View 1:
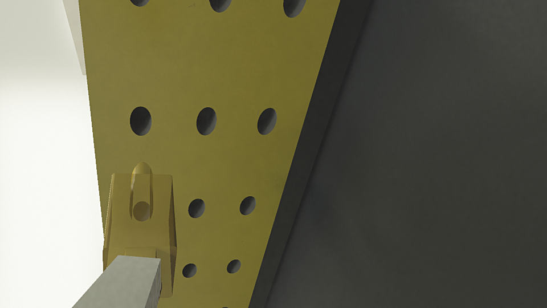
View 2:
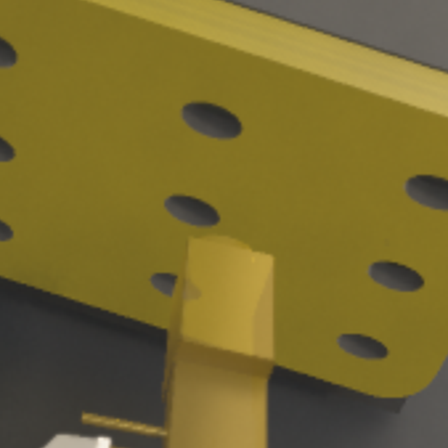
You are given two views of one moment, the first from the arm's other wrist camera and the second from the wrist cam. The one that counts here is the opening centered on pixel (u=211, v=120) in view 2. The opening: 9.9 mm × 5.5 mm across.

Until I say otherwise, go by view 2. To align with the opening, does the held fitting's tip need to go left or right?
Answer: Left
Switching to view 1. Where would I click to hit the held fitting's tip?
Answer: (142,179)
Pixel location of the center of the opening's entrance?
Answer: (140,121)
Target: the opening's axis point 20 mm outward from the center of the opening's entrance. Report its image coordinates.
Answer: (142,177)
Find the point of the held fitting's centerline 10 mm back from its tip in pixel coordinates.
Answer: (141,210)
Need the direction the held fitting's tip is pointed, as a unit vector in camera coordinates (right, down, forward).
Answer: [-0.22, -0.53, 0.82]
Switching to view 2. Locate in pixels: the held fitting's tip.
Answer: (223,248)
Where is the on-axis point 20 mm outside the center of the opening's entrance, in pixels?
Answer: (178,193)
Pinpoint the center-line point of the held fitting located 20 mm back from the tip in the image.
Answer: (218,350)
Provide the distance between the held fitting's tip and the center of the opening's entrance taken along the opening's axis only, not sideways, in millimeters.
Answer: 28.7
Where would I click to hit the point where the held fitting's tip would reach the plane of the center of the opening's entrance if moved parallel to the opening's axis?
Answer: (264,136)
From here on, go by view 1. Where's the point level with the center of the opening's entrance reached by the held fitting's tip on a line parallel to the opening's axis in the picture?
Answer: (139,94)
